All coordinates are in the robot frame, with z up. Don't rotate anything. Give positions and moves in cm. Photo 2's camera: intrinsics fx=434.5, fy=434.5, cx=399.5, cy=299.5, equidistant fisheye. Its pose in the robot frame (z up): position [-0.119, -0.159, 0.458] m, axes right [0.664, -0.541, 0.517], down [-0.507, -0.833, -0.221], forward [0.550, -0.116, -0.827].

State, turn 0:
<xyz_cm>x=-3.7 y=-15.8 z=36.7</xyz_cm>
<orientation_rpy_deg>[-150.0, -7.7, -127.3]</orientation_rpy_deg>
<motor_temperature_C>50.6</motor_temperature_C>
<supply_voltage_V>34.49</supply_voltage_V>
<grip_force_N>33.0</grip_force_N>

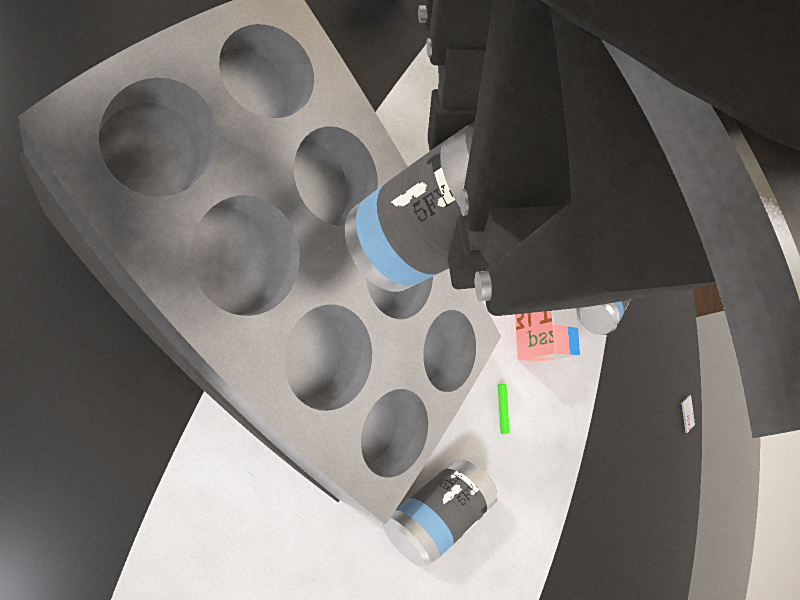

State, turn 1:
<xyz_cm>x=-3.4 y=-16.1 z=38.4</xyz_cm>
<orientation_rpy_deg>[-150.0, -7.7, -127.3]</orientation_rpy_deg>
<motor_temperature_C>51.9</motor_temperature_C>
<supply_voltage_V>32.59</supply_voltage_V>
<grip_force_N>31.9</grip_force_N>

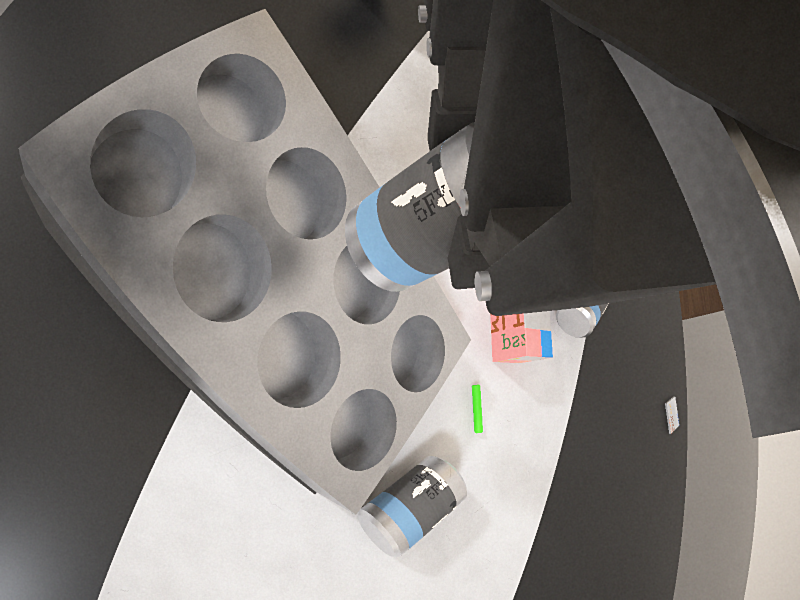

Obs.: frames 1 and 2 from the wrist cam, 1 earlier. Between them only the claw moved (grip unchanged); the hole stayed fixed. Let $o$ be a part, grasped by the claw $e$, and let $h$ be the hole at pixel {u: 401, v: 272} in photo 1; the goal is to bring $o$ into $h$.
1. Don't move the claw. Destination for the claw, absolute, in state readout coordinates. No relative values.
x=-3.4 y=-16.1 z=38.4
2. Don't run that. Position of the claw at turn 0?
x=-3.7 y=-15.8 z=36.7
